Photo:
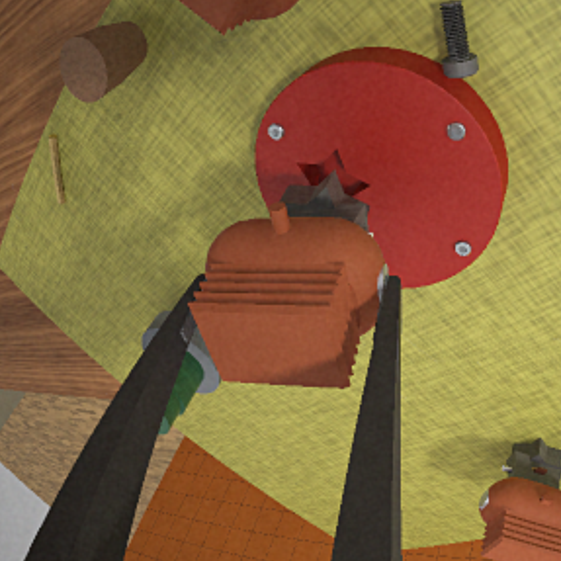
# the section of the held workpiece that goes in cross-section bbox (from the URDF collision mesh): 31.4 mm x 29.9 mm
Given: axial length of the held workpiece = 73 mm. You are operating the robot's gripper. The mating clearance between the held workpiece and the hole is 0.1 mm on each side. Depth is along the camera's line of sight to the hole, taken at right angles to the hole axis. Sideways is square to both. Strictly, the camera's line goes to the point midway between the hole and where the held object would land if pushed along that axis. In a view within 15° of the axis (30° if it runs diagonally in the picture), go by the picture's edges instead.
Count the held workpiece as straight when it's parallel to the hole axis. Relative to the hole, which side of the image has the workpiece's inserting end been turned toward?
Left
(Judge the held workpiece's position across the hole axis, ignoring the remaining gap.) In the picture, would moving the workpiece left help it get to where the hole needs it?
Yes
